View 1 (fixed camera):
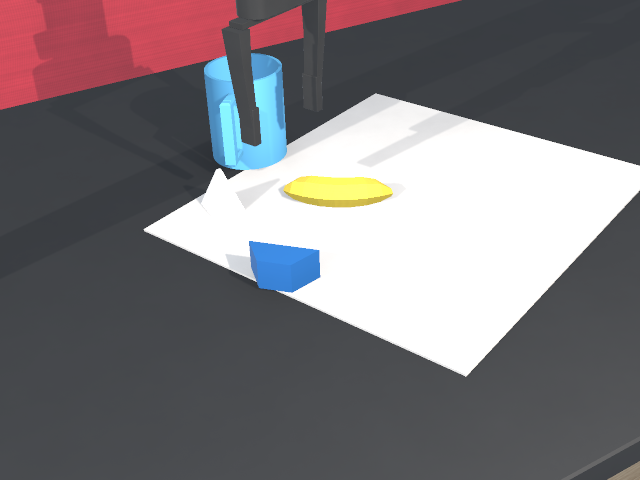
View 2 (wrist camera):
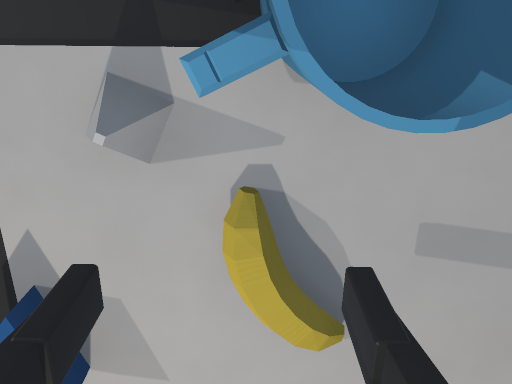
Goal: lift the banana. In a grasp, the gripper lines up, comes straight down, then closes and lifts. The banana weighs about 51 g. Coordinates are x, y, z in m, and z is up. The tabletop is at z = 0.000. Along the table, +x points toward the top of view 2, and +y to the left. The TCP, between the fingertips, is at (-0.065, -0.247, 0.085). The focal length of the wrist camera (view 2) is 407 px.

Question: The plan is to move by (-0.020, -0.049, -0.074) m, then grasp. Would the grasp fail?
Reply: Yes

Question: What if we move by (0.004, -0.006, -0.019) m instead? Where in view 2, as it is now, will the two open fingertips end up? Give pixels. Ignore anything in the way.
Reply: (132, 252) and (349, 254)

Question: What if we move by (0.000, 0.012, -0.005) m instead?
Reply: (72, 279) and (306, 281)

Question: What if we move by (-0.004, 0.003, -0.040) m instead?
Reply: (127, 243) and (318, 245)

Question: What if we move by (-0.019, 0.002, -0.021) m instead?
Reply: (119, 297) and (323, 299)

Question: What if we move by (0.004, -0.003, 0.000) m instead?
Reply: (108, 277) and (351, 279)

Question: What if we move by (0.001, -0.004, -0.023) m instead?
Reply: (131, 253) and (342, 255)

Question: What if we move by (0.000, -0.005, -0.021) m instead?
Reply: (132, 258) and (345, 260)
